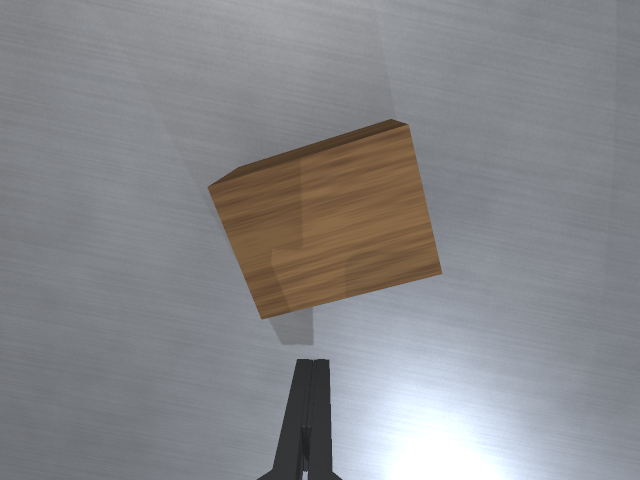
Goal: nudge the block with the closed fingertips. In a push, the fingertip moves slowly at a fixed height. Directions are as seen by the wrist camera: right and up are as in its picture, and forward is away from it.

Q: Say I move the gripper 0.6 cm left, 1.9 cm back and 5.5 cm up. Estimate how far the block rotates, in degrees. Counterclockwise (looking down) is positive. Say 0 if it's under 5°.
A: -24

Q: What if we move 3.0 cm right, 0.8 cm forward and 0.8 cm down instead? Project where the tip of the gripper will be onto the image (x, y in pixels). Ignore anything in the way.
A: (383, 391)

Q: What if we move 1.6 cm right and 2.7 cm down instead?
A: (352, 445)

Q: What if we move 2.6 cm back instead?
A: (312, 406)
